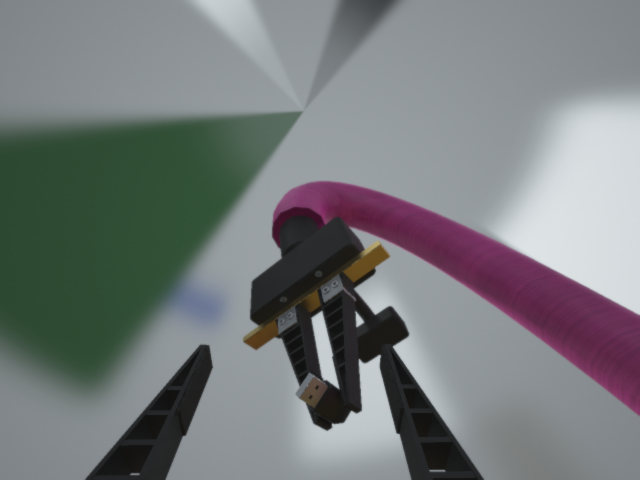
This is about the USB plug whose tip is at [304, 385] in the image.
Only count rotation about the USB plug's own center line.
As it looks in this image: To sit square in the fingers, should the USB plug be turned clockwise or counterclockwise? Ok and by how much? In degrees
32° clockwise
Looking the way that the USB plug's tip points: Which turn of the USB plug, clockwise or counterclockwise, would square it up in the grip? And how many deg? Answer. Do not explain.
32° counterclockwise
